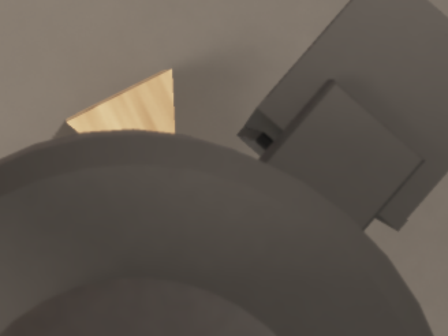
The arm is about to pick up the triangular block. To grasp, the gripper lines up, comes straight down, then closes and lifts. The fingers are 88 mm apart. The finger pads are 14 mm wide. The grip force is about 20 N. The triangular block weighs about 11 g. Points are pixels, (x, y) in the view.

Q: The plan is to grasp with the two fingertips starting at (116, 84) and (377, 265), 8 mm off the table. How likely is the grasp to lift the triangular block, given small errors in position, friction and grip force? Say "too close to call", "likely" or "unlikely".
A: too close to call
